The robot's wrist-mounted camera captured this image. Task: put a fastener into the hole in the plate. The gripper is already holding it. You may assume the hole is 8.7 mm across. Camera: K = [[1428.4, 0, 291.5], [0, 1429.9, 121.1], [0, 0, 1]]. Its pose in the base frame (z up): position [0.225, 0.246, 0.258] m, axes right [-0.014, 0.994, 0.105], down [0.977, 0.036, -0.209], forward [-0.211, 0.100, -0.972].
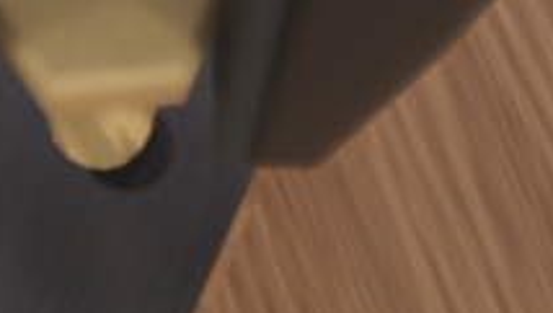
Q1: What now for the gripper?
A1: Move the fastener 2 mm right and 4 mm up in the image. Then guide it straight in.
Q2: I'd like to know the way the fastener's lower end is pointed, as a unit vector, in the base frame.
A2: [-0.03, -0.03, -1.00]
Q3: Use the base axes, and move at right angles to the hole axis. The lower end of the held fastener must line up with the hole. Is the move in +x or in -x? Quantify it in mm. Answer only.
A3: -x, 4 mm
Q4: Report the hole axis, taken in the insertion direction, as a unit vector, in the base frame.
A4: [0.00, 0.00, -1.00]
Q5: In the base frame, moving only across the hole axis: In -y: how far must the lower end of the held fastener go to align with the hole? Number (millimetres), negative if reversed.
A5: -2
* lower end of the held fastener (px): (101, 120)
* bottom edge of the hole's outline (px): (125, 188)
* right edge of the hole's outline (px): (168, 147)
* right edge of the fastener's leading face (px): (149, 121)
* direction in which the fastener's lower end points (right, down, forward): [-0.13, 0.18, 0.97]
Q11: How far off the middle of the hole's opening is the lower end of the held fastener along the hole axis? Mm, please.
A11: Hard to tell from nearly end-on: roughly 23 to 39 mm. A look from the side would settle it.
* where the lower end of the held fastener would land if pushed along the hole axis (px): (109, 188)
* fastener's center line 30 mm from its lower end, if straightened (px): (88, 14)
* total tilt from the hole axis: 2°
